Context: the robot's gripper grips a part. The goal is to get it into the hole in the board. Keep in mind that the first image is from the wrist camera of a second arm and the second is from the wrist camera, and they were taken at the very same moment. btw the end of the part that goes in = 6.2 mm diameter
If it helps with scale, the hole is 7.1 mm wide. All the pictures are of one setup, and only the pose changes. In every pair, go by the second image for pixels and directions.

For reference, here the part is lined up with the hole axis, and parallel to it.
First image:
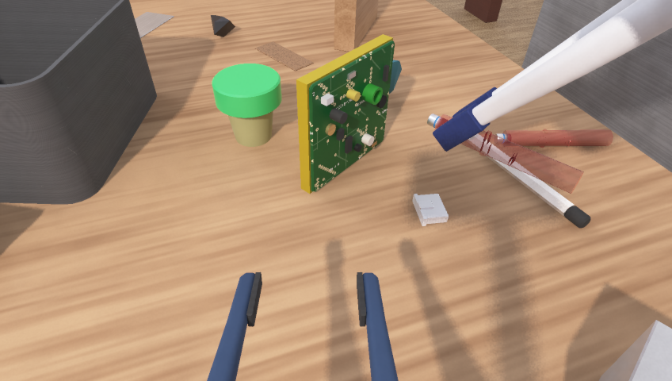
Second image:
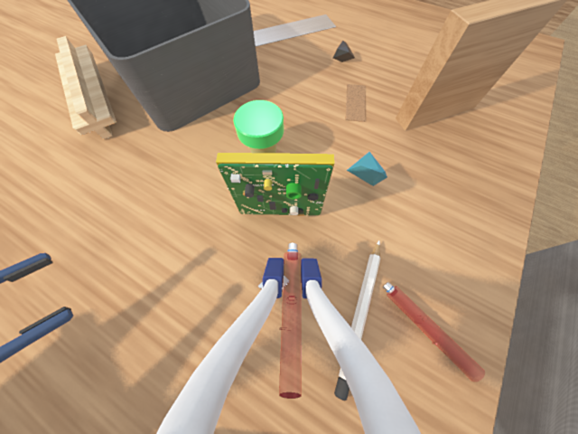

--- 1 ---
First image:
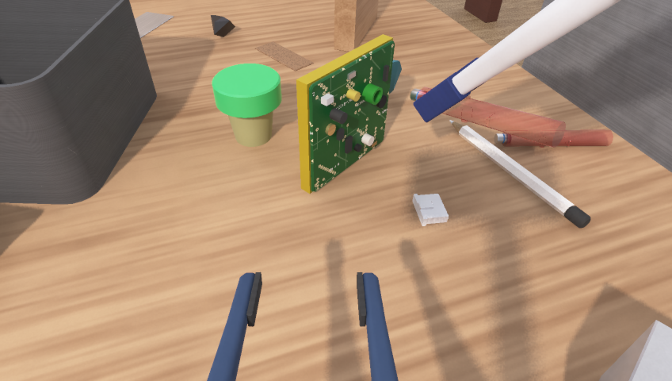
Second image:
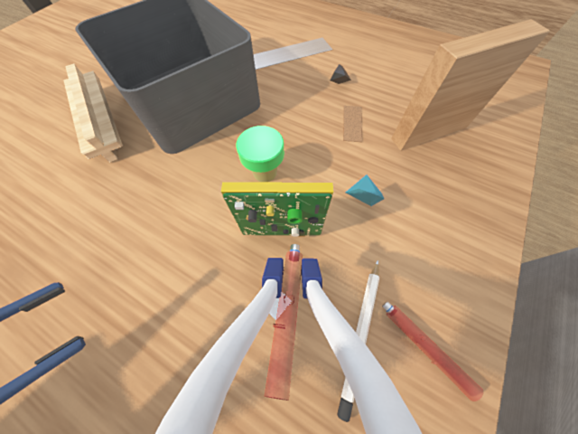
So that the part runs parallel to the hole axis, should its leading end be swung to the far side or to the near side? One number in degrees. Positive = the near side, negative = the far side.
10.7
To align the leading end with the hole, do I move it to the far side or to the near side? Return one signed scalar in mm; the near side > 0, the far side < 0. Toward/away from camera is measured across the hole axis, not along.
-10
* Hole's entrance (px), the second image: [294, 220]
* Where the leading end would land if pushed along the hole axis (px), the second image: [295, 214]

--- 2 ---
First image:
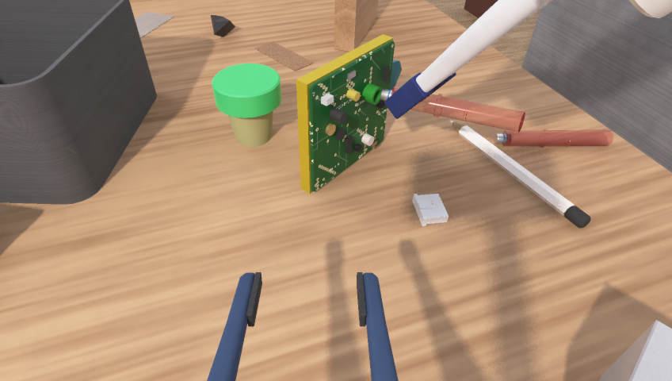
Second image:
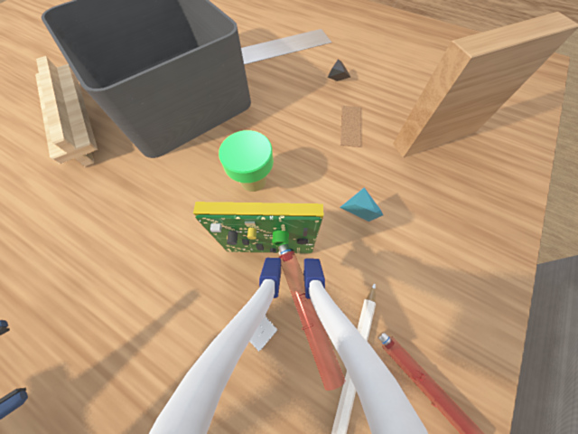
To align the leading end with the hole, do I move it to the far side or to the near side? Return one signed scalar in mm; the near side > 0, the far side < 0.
-1
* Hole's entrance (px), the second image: [280, 243]
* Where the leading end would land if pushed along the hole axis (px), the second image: [283, 243]

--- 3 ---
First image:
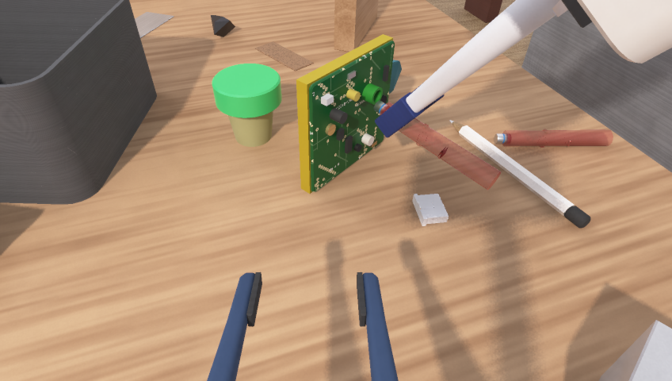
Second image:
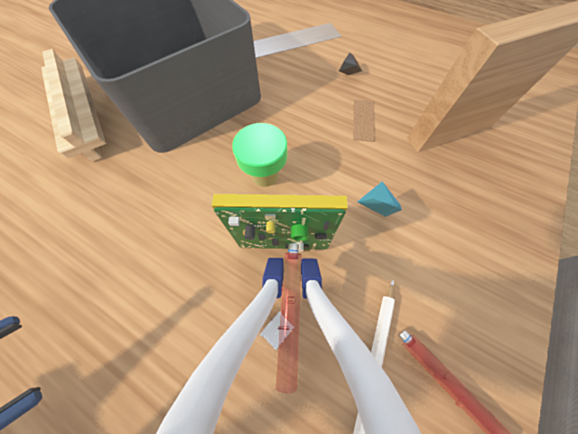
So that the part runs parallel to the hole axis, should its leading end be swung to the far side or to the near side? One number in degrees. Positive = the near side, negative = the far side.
-8.2
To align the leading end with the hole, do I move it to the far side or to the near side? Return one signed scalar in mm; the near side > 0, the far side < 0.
3
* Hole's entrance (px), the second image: [299, 238]
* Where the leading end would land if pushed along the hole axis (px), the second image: [293, 239]

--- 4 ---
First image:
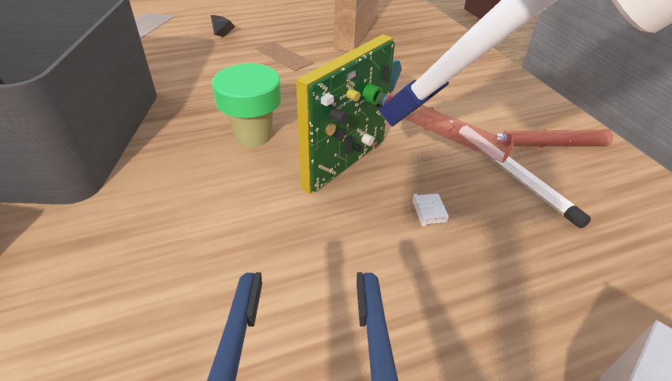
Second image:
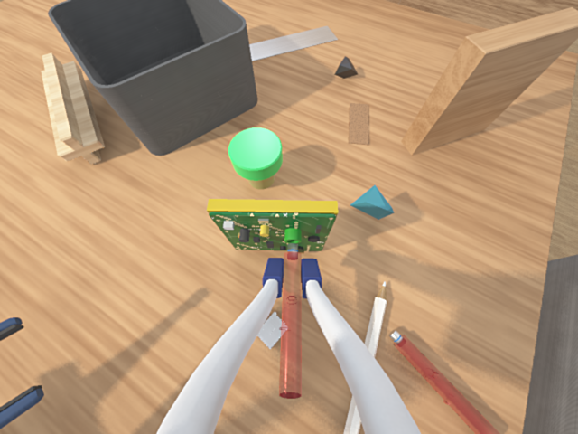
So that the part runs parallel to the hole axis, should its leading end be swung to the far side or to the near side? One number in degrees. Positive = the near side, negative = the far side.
0.3
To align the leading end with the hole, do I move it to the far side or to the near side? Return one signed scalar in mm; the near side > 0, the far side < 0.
0
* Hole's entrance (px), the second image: [292, 241]
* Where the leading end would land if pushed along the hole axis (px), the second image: [292, 241]

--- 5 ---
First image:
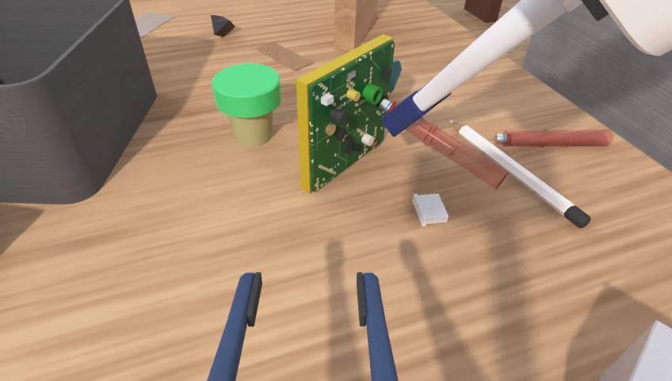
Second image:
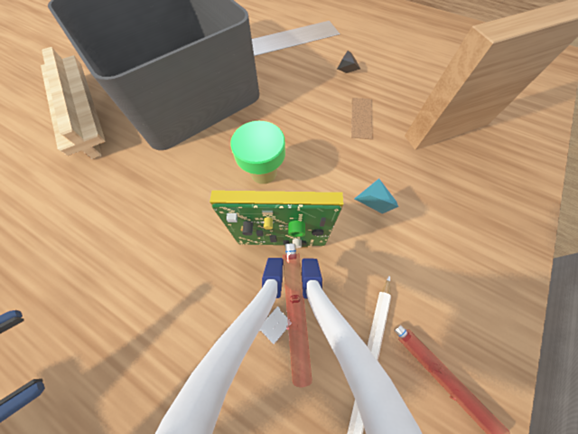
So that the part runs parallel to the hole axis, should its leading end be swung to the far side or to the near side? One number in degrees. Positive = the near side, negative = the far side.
-15.0
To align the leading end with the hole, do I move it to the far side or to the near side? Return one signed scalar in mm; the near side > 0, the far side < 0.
0
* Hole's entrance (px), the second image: [296, 234]
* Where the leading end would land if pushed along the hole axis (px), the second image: [290, 234]
